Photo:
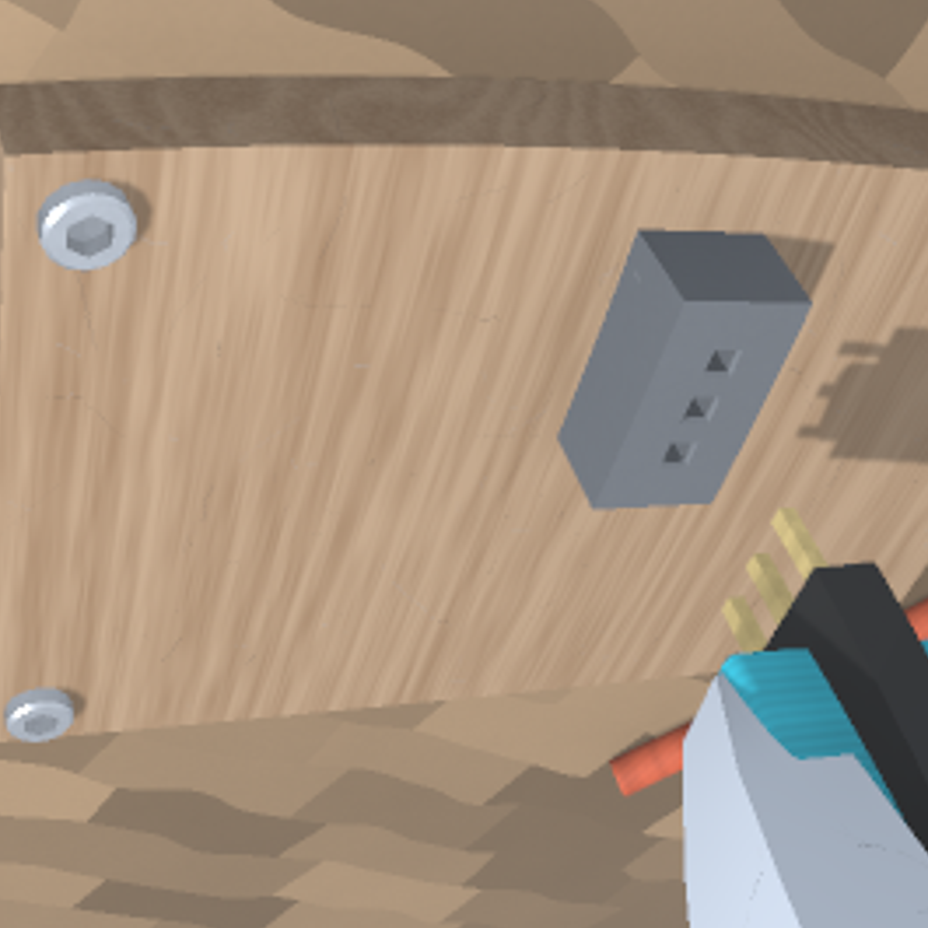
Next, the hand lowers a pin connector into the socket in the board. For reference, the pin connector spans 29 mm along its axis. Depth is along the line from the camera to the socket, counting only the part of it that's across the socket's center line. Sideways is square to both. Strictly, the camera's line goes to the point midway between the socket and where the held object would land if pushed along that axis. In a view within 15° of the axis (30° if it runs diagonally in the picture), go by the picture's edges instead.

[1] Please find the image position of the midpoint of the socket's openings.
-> [700, 410]

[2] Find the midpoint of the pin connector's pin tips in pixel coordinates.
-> [757, 560]

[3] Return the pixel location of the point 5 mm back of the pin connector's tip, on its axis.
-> [785, 611]

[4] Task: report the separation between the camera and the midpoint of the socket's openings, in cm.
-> 12.6 cm

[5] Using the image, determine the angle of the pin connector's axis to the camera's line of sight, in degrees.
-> 61 degrees

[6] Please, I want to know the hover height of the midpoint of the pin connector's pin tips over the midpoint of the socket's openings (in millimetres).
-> 12 mm

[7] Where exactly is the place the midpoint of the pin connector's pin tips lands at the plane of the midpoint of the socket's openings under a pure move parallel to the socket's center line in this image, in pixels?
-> [696, 446]

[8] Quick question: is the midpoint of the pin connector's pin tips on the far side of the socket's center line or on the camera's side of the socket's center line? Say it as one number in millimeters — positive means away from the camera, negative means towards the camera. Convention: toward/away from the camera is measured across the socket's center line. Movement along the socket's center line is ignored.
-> 4
